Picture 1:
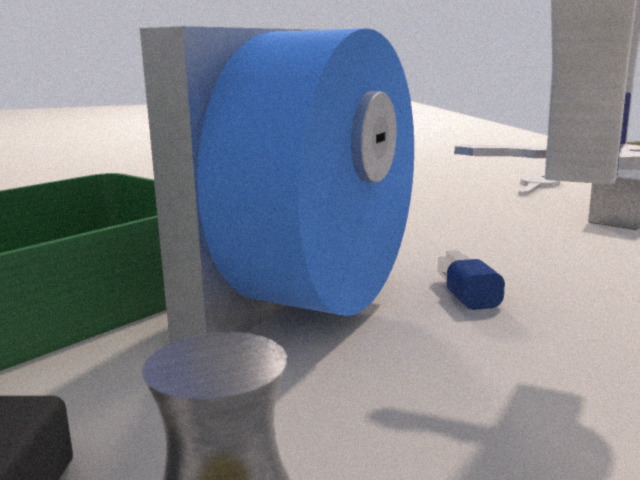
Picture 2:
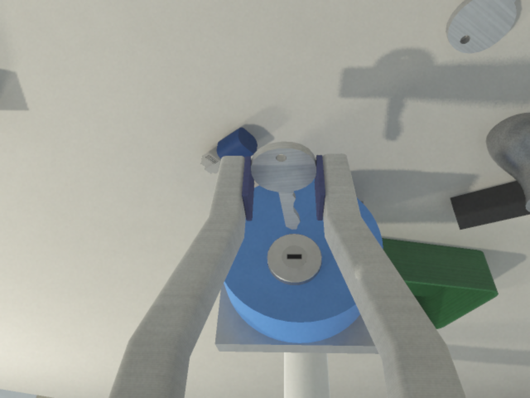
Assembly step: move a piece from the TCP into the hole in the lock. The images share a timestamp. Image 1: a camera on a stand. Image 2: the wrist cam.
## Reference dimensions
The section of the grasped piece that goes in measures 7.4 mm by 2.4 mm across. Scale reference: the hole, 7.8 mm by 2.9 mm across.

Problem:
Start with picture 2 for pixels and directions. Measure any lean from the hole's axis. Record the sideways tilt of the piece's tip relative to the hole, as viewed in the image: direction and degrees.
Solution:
Right, 5.6°
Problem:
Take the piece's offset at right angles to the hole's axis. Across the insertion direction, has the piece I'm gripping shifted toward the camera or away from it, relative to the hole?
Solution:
It has shifted away from the camera.
